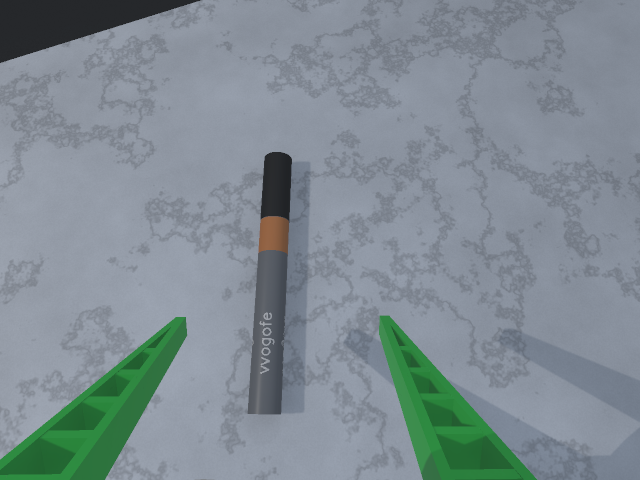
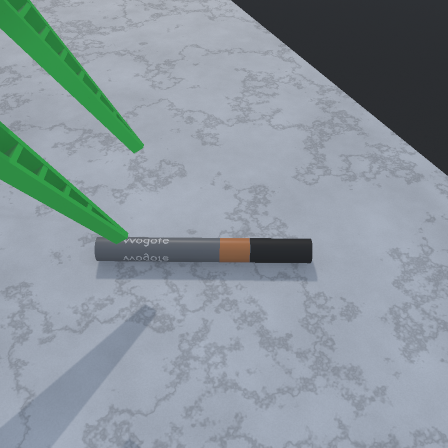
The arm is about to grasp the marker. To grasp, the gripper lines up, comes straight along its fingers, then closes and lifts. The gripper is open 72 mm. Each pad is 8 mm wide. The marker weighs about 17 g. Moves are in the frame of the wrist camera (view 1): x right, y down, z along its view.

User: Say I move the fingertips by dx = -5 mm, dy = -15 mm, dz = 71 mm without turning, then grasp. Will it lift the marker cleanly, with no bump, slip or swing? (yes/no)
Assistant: yes

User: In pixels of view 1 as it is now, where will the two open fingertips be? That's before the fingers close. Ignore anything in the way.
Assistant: (217, 272) and (352, 272)

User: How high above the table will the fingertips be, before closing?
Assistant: 9 mm
